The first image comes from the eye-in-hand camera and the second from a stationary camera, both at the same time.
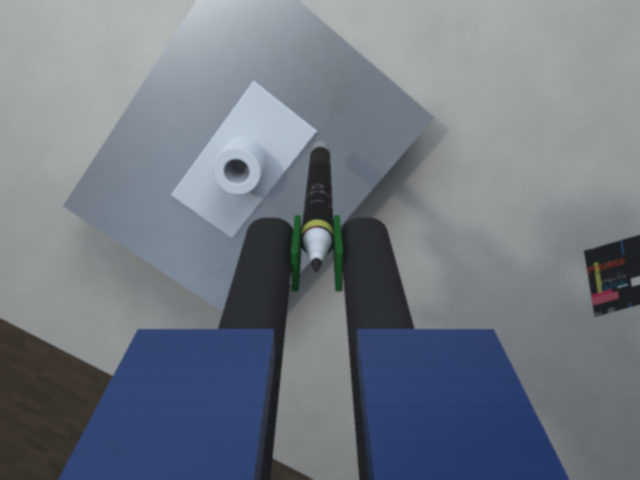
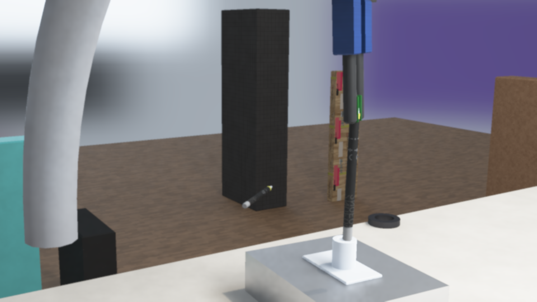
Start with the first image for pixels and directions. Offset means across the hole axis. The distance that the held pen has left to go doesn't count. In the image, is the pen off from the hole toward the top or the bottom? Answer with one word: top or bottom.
top
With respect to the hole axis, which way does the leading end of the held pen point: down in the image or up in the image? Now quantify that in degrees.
down, 1°
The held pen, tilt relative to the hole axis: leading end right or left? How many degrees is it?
0°
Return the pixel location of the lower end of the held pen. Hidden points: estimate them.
(320, 150)
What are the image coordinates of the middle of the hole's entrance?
(236, 171)
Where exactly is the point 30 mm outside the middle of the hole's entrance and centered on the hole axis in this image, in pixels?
(227, 189)
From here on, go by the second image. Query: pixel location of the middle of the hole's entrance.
(344, 238)
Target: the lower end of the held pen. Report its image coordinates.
(347, 240)
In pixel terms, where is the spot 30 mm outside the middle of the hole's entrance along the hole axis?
(345, 210)
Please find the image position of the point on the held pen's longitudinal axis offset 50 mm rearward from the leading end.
(350, 188)
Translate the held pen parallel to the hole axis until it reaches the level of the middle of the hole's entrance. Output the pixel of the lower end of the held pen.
(346, 254)
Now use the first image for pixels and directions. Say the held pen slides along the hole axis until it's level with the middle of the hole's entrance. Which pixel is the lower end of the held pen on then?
(320, 143)
